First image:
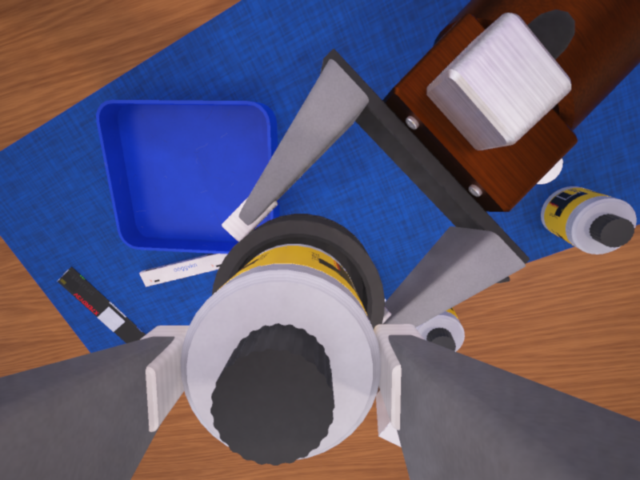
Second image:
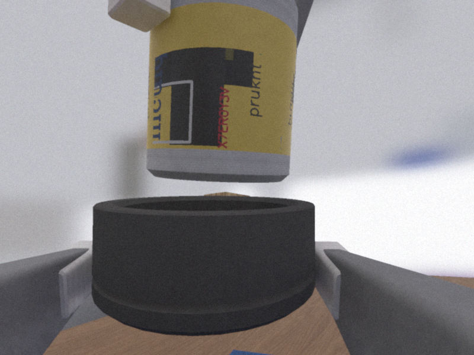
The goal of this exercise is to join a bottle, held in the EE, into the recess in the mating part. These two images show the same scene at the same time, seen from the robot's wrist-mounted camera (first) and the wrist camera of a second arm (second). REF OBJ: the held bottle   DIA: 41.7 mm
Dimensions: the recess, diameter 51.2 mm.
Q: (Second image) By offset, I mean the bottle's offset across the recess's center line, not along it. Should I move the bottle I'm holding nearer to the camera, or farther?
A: I should move it farther.

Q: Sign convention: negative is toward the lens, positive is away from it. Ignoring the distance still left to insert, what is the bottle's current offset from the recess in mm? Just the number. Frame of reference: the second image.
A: -2.8

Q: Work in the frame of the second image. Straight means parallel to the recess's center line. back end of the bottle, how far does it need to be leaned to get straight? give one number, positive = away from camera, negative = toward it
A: +4°

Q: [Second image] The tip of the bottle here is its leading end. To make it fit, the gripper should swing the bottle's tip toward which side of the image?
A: Right

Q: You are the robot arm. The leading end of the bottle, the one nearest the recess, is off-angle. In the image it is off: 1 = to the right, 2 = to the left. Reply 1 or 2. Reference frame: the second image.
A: 2

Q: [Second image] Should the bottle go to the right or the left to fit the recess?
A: It should go to the left.

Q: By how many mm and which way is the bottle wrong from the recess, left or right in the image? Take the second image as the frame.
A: 2.9 mm right
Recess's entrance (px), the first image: x=297, y=306
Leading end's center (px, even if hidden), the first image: x=294, y=303
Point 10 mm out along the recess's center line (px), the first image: x=295, y=317
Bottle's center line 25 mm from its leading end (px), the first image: x=289, y=330
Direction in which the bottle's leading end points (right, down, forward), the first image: [-0.01, -0.11, 0.99]
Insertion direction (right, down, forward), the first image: [0.01, -0.18, 0.98]
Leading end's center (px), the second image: x=218, y=177
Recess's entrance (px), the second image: x=209, y=201
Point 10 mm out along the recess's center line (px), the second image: x=209, y=169
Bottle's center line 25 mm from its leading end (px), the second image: x=222, y=94
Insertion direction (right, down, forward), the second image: [-0.01, 1.00, -0.02]
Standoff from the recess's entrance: 7.3 mm
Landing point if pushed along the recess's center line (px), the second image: x=218, y=201
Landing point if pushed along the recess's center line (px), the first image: x=296, y=296
